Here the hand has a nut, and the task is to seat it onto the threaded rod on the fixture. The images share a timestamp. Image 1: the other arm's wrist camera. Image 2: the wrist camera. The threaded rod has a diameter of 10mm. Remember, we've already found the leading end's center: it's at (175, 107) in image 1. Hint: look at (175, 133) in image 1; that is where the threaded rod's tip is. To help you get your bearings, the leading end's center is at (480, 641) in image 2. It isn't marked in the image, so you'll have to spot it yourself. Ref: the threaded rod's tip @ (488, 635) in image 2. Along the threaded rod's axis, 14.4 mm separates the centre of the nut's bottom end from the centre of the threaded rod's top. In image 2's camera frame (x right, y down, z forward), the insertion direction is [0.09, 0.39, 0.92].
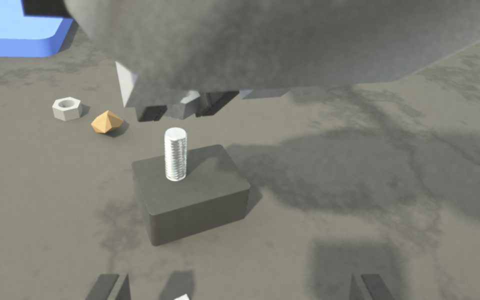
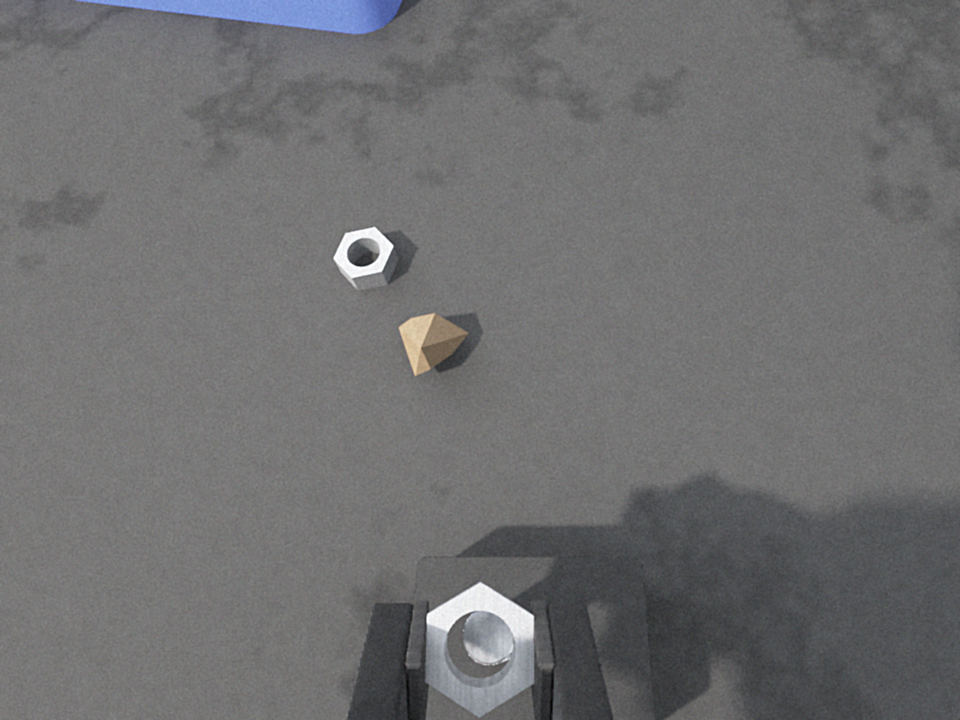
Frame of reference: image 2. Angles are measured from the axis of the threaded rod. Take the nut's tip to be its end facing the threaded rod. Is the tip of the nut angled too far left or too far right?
Too far left
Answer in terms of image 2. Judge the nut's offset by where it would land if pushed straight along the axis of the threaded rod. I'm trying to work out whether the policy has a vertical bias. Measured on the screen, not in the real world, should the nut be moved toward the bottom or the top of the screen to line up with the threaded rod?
Top
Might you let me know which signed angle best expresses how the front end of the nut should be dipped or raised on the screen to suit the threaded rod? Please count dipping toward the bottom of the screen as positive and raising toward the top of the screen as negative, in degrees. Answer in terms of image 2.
+6°
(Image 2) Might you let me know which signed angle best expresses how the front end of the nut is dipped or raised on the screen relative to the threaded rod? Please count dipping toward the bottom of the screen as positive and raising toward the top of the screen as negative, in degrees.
-6°
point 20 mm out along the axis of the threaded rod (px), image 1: (175, 94)
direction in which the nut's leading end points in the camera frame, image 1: [-0.24, 0.73, 0.64]
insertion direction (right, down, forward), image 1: [-0.11, 0.79, 0.61]
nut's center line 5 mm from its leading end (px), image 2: (480, 645)
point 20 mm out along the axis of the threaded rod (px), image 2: (479, 633)
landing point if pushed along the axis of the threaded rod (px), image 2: (486, 642)
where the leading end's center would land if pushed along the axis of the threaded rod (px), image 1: (175, 134)
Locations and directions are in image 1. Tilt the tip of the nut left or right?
Right
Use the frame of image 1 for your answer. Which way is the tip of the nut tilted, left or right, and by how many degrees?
Left, 7 degrees
